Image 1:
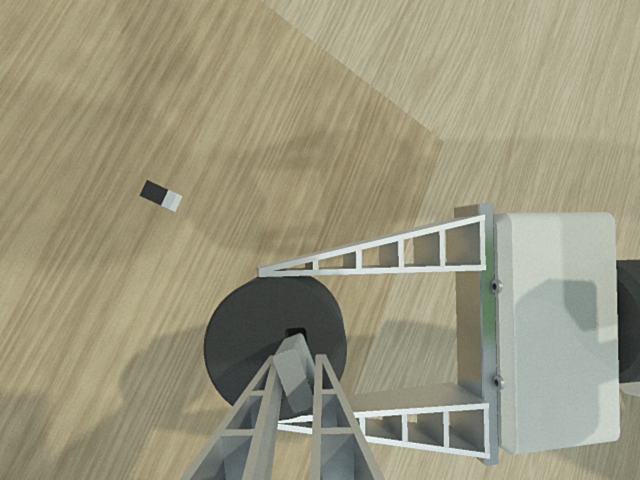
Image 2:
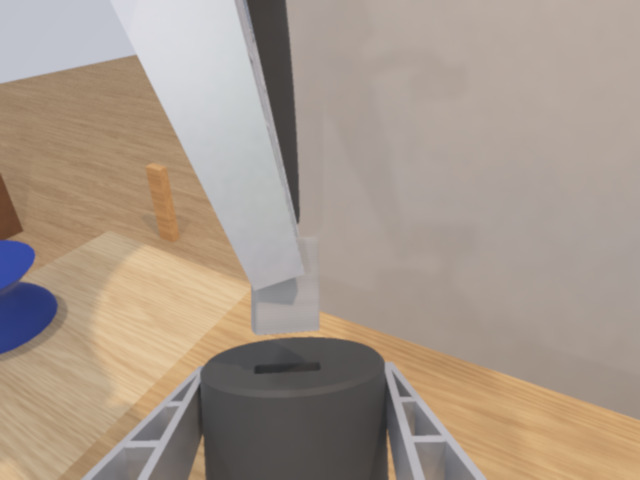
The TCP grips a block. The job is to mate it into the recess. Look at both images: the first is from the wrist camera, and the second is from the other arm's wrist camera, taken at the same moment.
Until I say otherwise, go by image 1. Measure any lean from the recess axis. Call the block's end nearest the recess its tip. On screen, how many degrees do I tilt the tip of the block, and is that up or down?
2°, up
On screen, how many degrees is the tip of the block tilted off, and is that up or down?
2°, down
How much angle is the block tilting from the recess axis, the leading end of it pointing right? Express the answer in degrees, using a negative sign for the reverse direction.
+1
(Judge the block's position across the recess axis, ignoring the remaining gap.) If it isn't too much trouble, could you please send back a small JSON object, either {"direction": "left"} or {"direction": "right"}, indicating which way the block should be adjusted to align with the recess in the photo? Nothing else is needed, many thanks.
{"direction": "left"}
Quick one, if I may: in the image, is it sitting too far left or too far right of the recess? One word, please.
right
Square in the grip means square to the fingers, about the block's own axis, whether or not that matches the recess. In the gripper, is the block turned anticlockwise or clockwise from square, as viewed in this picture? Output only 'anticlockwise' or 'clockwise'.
anticlockwise
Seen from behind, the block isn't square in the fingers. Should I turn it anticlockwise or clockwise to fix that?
clockwise
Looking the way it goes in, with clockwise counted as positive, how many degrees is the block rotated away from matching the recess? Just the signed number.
-17
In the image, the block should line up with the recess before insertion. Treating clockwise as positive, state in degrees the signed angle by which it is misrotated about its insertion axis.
-17°
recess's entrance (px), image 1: (297, 352)
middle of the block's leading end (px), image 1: (301, 360)
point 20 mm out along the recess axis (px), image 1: (292, 371)
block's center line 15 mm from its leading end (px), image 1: (296, 373)
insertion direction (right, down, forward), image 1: [0.02, -0.01, 1.00]
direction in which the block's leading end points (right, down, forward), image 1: [0.05, 0.02, 1.00]
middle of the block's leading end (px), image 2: (285, 330)
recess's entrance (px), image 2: (287, 367)
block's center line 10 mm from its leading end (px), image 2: (285, 287)
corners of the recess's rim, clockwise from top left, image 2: (255, 365), (319, 361), (321, 370), (252, 374)
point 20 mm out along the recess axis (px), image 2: (283, 284)
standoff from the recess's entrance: 9 mm
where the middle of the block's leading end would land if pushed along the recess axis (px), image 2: (287, 370)
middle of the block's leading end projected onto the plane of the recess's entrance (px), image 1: (303, 352)
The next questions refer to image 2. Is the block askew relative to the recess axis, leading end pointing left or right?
left
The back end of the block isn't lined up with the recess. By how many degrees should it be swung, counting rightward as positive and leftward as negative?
-2°
